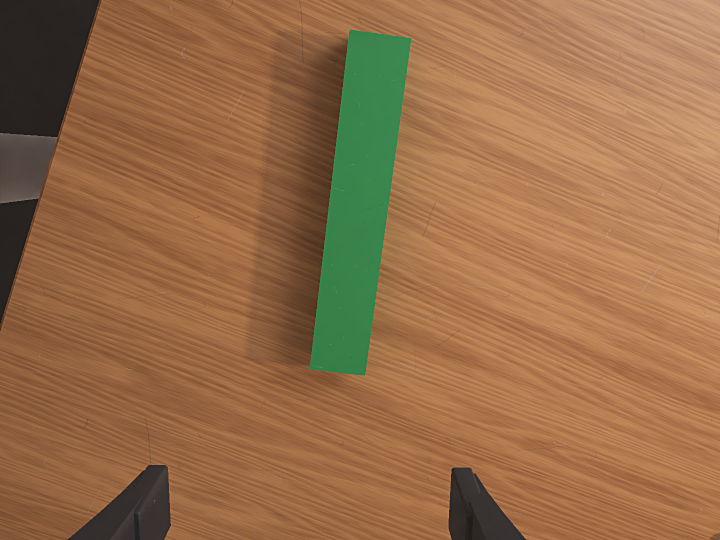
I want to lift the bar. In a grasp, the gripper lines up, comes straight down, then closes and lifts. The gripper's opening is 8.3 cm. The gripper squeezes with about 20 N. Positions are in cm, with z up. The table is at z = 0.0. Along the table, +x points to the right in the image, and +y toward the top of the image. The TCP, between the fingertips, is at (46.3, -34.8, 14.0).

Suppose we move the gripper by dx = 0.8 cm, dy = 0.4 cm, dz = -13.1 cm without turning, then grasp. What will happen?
It's held firmly, and lifts cleanly.

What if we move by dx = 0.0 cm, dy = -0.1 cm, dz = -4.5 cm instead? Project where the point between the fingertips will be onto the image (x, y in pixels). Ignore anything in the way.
(318, 429)

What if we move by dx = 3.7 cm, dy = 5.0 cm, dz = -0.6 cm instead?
(434, 328)

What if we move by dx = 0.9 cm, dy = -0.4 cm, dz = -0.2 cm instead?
(341, 502)

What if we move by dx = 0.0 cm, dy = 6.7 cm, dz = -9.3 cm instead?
(322, 232)

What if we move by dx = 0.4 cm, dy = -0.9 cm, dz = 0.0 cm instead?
(322, 523)

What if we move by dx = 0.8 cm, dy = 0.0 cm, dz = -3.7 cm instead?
(340, 436)
